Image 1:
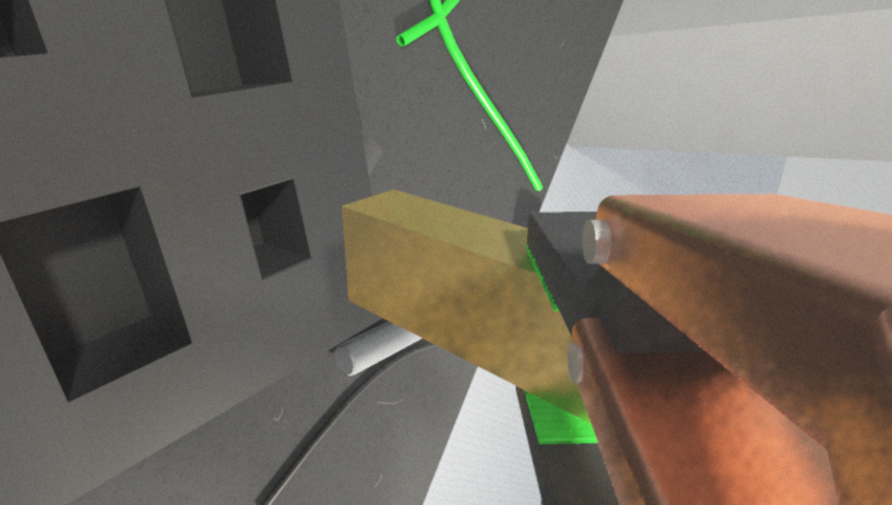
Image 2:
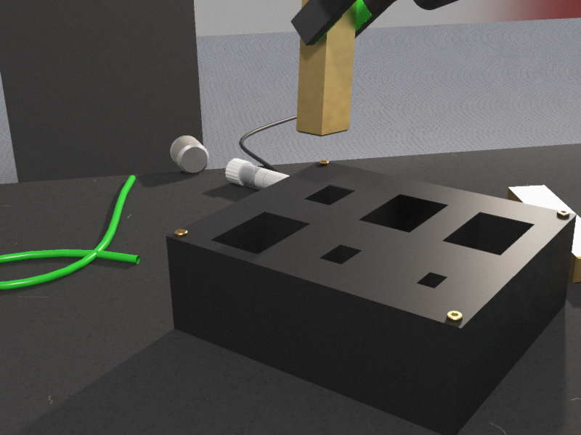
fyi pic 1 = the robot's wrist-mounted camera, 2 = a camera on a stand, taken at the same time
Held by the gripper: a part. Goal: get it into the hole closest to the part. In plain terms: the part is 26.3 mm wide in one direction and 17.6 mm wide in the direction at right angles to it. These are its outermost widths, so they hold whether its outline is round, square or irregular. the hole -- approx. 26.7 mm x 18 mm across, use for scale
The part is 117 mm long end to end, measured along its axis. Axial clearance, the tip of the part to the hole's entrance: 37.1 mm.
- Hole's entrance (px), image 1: (278, 228)
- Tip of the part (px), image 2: (322, 131)
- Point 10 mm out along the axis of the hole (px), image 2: (329, 178)
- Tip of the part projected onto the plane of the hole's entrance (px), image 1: (290, 224)
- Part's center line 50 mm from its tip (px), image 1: (529, 307)
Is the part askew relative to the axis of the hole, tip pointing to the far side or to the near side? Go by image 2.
Near side
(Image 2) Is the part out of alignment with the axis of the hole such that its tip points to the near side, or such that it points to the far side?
Near side
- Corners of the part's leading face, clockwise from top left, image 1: (342, 208), (387, 193), (390, 274), (349, 293)
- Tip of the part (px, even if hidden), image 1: (368, 243)
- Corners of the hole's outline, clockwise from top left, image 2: (303, 198), (329, 184), (354, 190), (329, 204)
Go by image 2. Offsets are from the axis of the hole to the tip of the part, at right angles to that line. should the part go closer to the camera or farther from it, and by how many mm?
closer to the camera, 2.4 mm
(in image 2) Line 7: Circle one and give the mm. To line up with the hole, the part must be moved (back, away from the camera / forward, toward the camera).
Forward, toward the camera, 2.4 mm
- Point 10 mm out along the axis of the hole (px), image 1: (297, 233)
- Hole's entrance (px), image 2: (329, 194)
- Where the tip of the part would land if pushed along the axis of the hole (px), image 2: (323, 193)
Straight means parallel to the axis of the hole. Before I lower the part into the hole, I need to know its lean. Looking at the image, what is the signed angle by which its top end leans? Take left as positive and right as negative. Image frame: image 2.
-3°
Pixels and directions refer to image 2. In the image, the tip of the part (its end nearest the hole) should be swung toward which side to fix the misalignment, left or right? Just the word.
right
